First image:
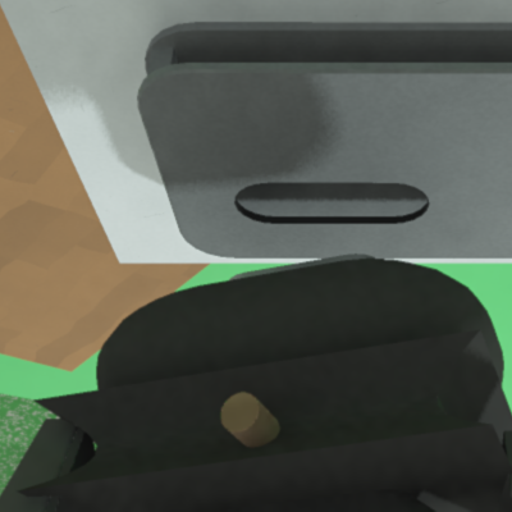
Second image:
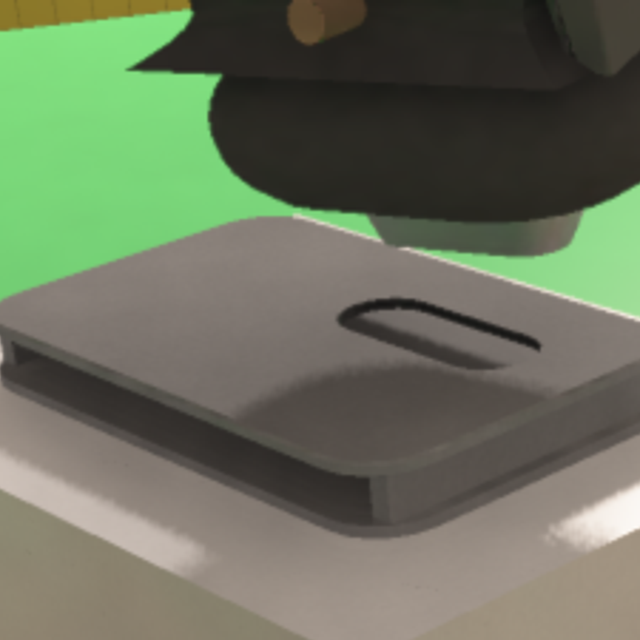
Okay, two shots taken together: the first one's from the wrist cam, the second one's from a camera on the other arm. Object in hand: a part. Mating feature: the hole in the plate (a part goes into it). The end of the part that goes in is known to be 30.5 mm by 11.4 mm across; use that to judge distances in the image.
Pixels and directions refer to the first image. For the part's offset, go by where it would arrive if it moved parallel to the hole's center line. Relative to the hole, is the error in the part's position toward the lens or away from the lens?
Away from the lens

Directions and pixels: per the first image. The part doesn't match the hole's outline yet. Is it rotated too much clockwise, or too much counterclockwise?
It's rotated too much counterclockwise.

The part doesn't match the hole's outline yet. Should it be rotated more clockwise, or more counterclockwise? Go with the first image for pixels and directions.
It should be rotated more clockwise.

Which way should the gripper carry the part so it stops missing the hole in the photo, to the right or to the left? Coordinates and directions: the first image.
It should carry it to the right.

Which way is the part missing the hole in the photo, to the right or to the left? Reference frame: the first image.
It's missing it to the left.

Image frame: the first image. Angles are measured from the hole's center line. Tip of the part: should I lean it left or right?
Right.
